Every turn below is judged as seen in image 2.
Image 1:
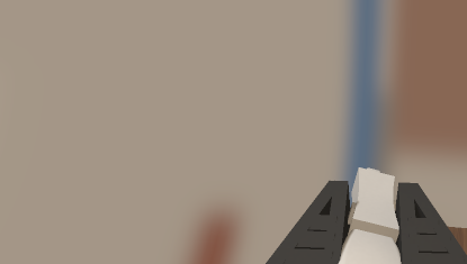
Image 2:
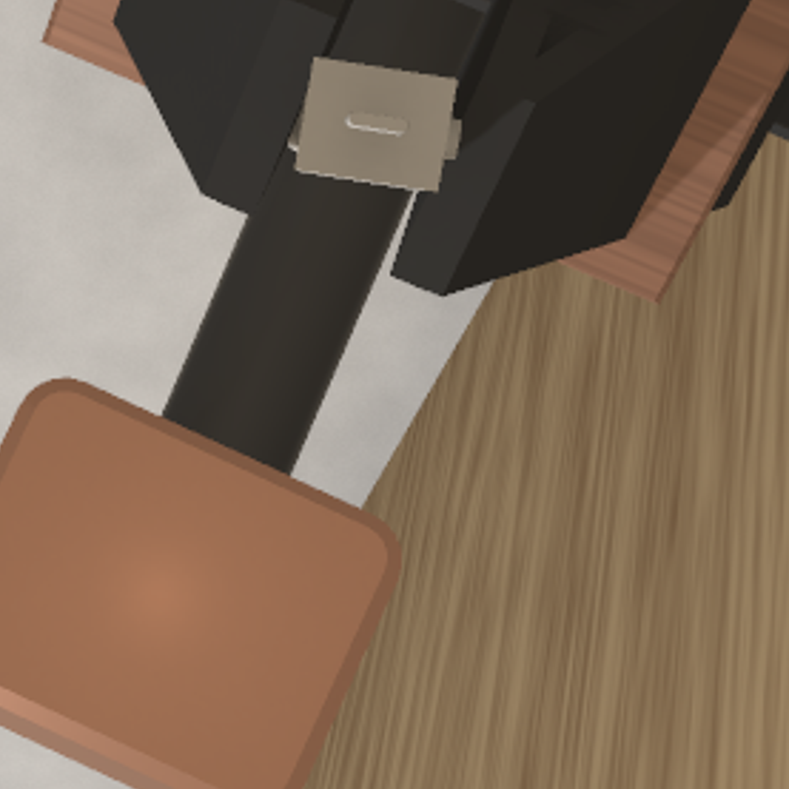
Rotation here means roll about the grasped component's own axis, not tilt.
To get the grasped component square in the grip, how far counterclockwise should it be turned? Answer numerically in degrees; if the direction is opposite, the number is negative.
-14
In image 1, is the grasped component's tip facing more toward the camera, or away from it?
Away
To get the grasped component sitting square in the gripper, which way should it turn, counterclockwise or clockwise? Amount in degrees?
Clockwise, 14°
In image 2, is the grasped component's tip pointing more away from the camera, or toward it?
Toward
